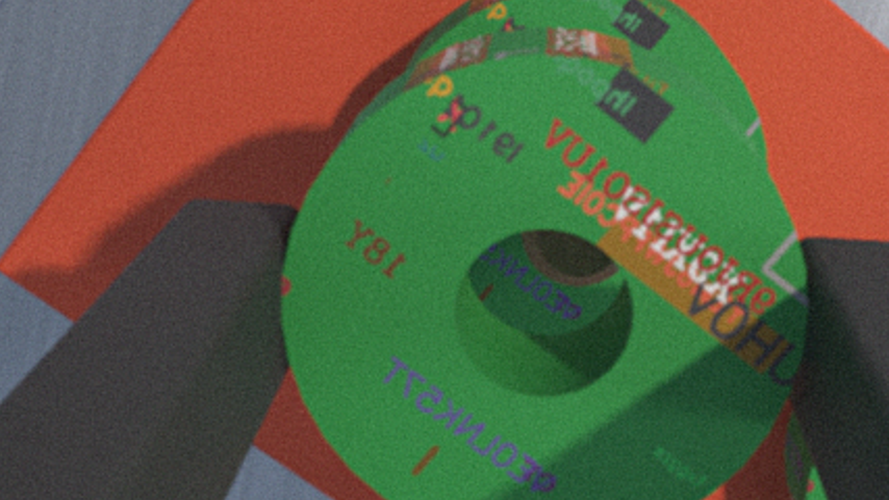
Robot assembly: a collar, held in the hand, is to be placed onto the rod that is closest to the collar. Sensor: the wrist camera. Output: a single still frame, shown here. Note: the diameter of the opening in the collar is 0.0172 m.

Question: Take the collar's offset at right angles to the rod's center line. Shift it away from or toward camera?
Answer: Away
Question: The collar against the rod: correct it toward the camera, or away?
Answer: away
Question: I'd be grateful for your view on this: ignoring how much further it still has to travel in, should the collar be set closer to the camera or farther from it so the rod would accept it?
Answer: farther
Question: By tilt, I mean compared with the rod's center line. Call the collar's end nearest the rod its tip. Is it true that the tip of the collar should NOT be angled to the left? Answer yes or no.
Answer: no
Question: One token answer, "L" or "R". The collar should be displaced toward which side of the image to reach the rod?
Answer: R
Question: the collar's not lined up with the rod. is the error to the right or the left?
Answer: to the left
